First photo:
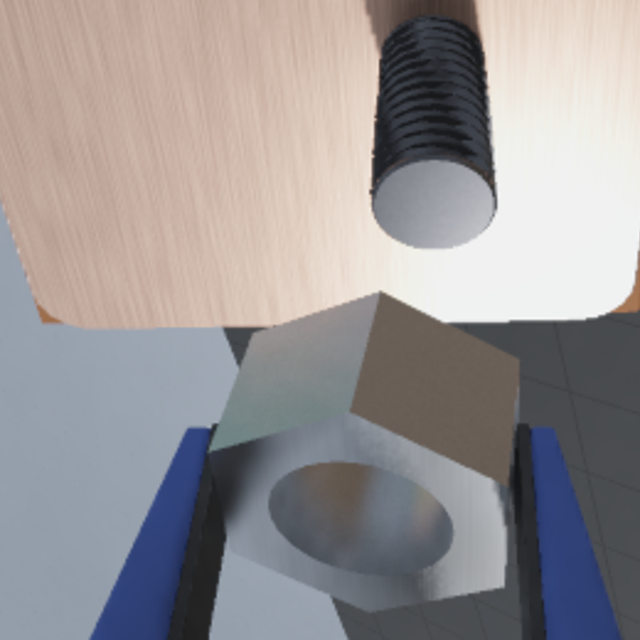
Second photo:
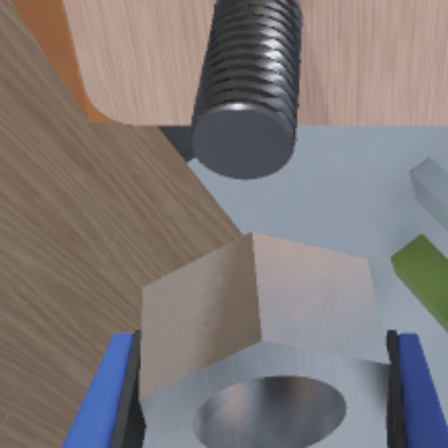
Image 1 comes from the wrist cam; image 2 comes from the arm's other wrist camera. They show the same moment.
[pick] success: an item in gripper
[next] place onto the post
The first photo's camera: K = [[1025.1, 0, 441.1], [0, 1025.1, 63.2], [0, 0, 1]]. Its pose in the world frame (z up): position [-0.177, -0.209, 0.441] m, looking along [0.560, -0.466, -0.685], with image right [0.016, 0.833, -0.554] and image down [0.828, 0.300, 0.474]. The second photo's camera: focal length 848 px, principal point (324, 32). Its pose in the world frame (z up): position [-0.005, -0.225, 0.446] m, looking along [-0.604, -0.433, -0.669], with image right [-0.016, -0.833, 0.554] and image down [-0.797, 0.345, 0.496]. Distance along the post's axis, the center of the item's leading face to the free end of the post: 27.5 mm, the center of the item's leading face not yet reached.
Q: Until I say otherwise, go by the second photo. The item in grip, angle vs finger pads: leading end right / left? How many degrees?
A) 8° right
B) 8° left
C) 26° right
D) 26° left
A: B
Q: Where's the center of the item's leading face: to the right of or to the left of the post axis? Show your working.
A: Leading end at (260, 309), post at (241, 145)
Gap along the axis ≈ 27.5 mm
Pushed straight on, it lands at (274, 145)
Its miss has a component of 32.3 px right
Scale that way ≈ 6.89 px/mm
Offset = 32.3 / 6.89 = 4.7 mm
Answer: Right
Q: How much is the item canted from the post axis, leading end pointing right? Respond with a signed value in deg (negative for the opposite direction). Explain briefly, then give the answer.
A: Leading end at (260, 309)
10 mm back along its center line: (267, 387)
If it were straight, that would be at (253, 387)
The difference has a component of 13.8 px right
At about 9.07 px/mm, that's 13.8 / 9.07 = 1.5 mm
Its back end leans asin(1.5 / 10) = 9° that way, so its leading end points left
Answer: -9
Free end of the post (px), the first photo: (434, 206)
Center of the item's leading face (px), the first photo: (388, 395)
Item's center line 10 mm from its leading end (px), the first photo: (368, 485)
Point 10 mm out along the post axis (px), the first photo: (434, 266)
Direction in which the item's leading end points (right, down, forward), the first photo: [0.14, -0.55, 0.83]
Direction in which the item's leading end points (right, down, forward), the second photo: [-0.14, -0.61, 0.78]
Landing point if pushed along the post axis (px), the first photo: (395, 206)
